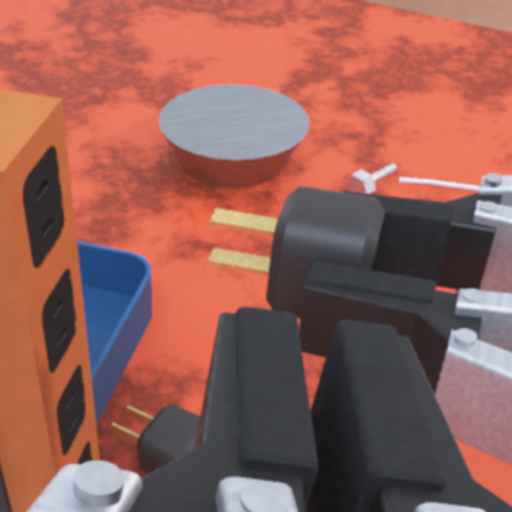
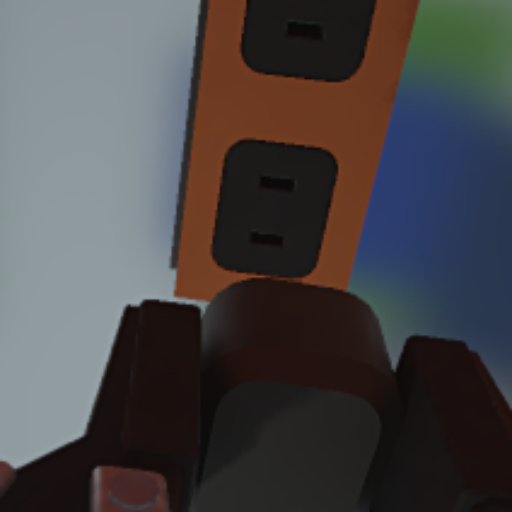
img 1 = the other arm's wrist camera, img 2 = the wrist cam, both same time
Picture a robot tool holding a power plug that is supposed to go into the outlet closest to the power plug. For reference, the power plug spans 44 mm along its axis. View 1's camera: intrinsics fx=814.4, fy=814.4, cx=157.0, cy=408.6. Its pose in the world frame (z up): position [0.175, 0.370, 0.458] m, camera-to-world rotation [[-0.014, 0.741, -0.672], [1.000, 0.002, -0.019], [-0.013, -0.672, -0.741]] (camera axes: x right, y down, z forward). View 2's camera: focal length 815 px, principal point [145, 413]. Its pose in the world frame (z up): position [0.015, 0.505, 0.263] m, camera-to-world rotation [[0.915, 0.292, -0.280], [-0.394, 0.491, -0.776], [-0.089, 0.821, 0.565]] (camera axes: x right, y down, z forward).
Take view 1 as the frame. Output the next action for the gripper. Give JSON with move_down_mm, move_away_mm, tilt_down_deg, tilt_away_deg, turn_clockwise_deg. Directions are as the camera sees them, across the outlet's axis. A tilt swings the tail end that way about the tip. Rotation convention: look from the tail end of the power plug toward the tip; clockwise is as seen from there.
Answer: {"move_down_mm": 0.3, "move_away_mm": 0.1, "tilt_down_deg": 0, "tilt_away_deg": 0, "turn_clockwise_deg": -2}
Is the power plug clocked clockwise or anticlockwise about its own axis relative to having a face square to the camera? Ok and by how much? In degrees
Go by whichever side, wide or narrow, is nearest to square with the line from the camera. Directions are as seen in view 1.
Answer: 35° anticlockwise
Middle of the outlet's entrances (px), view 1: [44, 208]
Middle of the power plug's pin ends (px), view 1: [211, 236]
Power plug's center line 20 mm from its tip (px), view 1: [283, 249]
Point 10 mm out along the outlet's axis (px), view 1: [77, 214]
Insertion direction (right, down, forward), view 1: [-0.95, -0.21, 0.21]
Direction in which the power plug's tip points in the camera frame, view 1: [-0.95, -0.22, 0.21]
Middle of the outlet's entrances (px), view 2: [272, 212]
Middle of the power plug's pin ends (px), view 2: [275, 315]
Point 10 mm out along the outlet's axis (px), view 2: [272, 229]
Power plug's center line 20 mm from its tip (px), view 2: [278, 375]
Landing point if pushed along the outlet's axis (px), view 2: [271, 213]
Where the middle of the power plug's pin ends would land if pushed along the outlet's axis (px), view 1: [44, 207]
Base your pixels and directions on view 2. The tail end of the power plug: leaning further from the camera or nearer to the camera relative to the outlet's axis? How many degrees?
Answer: 0°
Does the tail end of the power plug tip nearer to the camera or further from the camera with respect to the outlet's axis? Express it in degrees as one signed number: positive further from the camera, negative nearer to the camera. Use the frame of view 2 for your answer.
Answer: 0
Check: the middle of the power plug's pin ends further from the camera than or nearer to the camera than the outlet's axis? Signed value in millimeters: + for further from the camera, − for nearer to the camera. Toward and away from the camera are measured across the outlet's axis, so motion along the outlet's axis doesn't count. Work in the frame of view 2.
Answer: +0.2
